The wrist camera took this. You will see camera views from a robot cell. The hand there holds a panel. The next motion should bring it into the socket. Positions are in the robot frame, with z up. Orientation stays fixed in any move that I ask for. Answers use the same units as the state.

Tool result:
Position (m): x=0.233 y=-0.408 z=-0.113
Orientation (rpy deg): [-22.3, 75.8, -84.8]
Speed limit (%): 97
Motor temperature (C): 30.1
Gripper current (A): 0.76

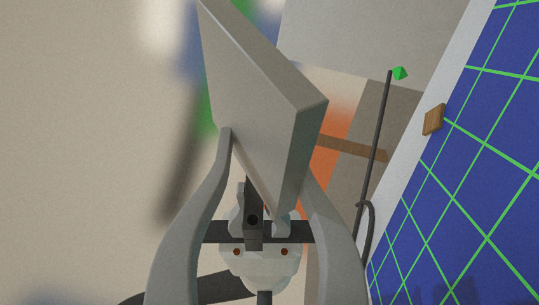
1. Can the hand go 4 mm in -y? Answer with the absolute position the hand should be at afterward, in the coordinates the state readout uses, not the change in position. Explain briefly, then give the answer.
Now at x=0.233 y=-0.408 z=-0.113
Move by x=0.000 y=-0.004 z=0.000
x: 0.233 + 0.000 = 0.233
y: -0.408 - 0.004 = -0.412
z: -0.113 + 0.000 = -0.113
Answer: x=0.233 y=-0.412 z=-0.113
